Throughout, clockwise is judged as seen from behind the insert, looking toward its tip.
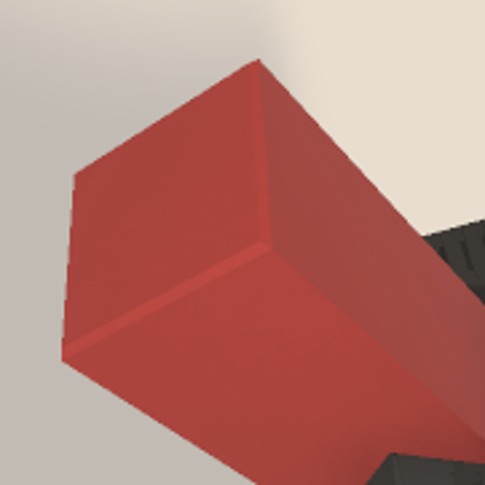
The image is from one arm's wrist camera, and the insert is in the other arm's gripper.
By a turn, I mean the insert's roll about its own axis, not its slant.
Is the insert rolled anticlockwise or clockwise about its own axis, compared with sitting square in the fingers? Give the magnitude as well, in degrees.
anticlockwise, 3°
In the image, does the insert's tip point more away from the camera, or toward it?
toward
